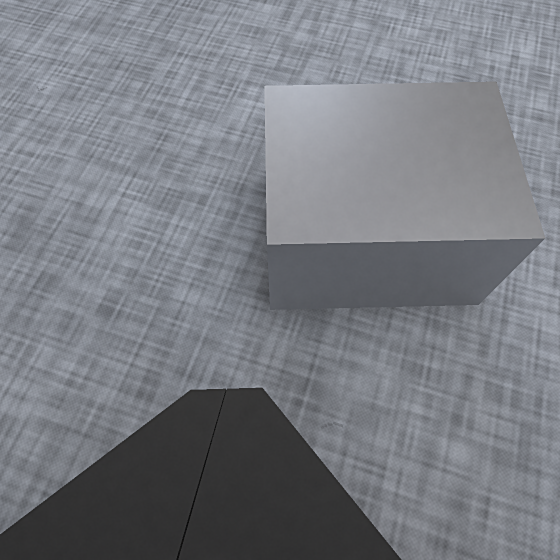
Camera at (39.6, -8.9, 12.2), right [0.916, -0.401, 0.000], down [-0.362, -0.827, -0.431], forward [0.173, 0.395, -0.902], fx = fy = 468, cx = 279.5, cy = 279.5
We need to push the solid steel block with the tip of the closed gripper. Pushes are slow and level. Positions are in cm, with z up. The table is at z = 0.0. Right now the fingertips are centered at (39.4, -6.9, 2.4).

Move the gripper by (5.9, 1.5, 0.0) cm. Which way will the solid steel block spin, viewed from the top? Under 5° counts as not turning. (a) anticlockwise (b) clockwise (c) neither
a
